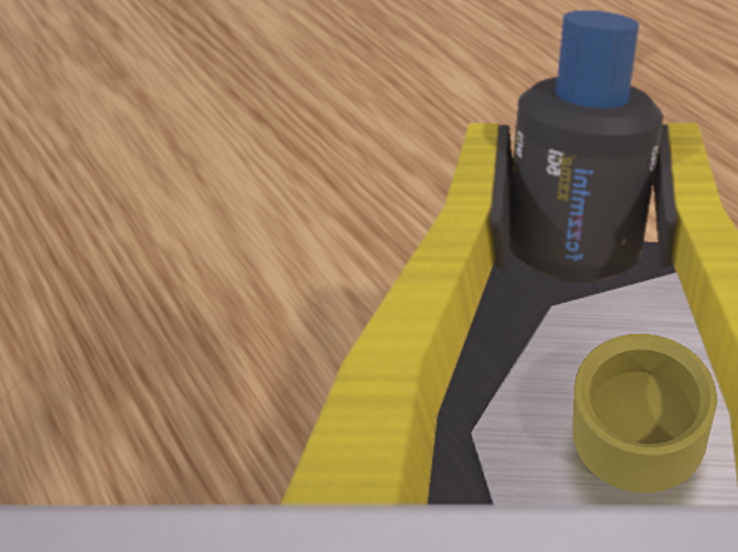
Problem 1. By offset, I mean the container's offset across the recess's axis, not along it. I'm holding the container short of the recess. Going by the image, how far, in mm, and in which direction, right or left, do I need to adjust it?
16 mm, right

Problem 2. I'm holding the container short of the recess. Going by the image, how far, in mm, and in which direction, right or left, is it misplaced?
16 mm, left

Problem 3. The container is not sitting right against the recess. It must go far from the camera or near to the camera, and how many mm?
Far from the camera, by 11 mm.

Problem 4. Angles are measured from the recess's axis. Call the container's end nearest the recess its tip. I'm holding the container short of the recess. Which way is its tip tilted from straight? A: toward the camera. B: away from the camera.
A

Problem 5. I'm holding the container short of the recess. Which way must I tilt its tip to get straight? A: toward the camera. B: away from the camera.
B

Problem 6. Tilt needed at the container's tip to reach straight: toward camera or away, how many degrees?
Away, 16.3°

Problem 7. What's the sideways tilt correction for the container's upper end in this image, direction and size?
Left, 2.7°
